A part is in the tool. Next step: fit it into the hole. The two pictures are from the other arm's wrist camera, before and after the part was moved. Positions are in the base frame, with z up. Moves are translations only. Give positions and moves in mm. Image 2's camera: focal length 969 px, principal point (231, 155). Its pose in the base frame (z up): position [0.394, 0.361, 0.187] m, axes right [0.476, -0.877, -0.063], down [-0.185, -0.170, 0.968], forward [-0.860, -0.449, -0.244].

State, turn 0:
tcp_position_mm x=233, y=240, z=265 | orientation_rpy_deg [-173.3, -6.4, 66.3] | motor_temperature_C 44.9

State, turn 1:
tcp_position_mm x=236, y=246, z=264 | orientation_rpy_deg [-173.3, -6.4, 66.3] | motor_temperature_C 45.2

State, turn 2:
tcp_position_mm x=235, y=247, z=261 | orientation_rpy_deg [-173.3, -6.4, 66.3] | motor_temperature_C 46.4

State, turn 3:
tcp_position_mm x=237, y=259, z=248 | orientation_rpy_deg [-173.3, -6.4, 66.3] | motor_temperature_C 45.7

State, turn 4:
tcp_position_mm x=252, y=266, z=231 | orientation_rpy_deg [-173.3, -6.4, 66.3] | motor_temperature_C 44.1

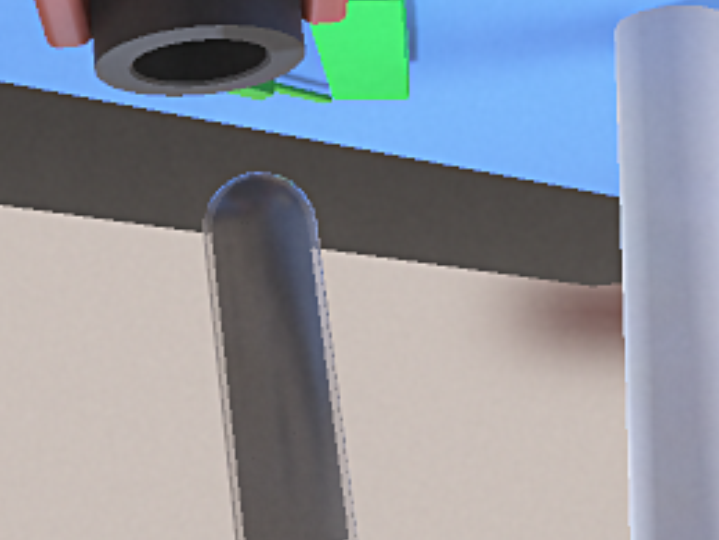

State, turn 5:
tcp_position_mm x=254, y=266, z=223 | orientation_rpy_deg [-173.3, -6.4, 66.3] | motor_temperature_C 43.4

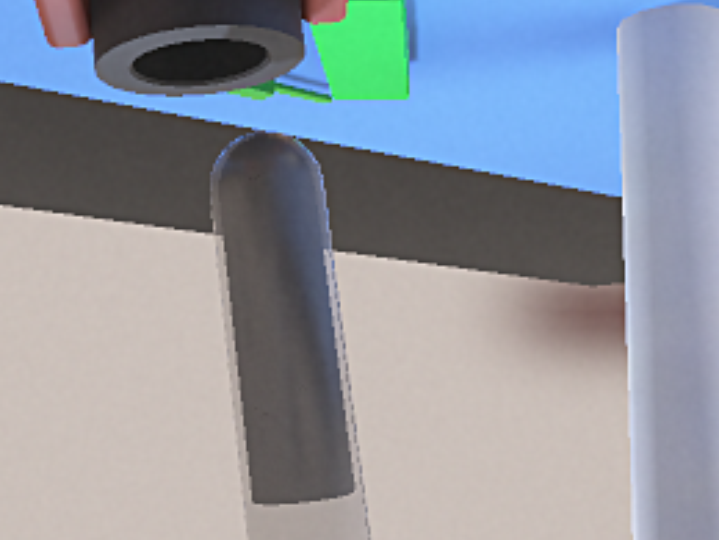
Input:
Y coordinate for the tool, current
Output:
266 mm

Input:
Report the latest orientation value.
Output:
[-173.3, -6.4, 66.3]

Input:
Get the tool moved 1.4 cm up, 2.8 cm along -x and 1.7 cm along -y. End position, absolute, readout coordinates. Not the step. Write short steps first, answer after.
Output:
Now at x=254, y=266, z=223
Move by x=-28, y=-17, z=14
x: 254 - 28 = 226
y: 266 - 17 = 249
z: 223 + 14 = 237
Answer: x=226, y=249, z=237
